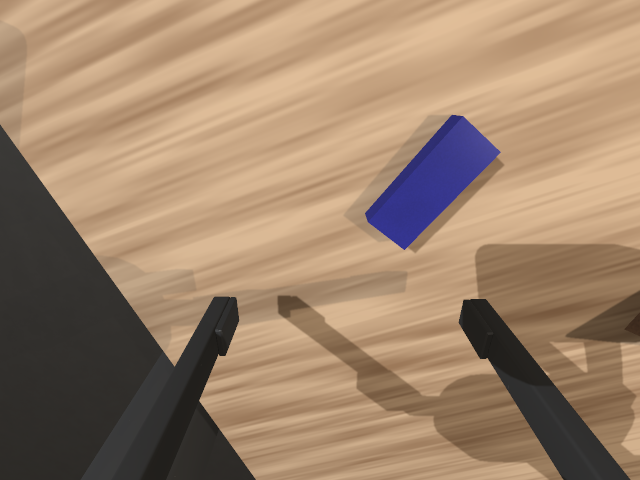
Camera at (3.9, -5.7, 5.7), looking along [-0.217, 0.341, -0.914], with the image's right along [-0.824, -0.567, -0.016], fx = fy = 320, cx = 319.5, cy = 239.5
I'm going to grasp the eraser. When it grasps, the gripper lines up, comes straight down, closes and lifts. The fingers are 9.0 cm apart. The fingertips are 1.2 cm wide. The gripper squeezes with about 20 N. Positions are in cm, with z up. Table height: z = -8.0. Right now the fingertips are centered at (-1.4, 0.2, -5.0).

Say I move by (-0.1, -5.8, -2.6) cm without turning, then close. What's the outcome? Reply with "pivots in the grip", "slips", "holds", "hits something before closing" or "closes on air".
holds

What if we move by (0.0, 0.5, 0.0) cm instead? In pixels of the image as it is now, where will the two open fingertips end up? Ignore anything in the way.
(232, 316) and (451, 319)

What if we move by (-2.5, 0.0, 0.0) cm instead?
(290, 336) and (503, 339)

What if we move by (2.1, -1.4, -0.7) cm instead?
(213, 248) and (440, 250)

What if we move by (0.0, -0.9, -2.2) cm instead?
(260, 265) and (456, 267)
